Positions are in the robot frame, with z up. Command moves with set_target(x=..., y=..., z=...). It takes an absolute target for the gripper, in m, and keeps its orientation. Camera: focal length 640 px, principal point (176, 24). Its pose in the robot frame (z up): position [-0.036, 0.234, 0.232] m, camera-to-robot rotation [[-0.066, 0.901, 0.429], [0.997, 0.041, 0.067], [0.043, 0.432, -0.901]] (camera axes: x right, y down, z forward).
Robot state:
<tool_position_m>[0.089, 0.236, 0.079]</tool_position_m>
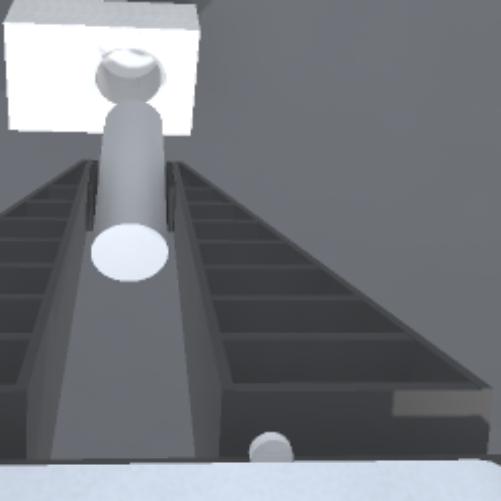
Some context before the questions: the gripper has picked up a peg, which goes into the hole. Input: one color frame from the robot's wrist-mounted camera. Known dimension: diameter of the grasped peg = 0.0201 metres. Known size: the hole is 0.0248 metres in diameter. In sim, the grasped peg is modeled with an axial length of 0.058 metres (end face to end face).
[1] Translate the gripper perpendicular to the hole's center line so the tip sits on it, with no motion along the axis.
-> set_target(x=0.086, y=0.234, z=0.079)
